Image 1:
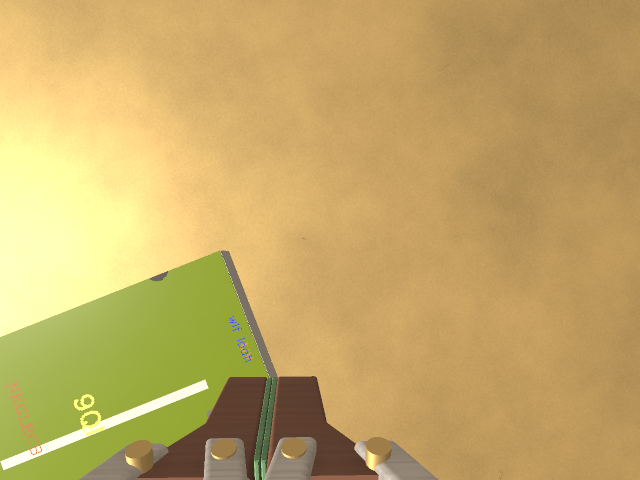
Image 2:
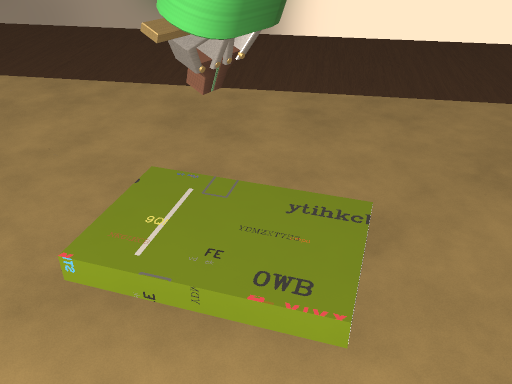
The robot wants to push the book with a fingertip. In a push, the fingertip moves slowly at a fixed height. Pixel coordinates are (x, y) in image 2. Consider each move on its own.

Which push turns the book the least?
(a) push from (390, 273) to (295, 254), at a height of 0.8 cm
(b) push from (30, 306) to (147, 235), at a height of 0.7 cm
(a)

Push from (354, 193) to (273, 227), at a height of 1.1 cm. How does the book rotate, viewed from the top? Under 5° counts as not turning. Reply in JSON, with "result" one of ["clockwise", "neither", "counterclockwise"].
{"result": "clockwise"}

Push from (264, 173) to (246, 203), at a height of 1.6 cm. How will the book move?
It slides along with almost no turn.

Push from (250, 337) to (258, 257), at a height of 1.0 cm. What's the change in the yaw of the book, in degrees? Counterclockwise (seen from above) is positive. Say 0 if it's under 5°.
19

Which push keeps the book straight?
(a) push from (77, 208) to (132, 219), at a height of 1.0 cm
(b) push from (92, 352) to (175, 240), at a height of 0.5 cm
(a)
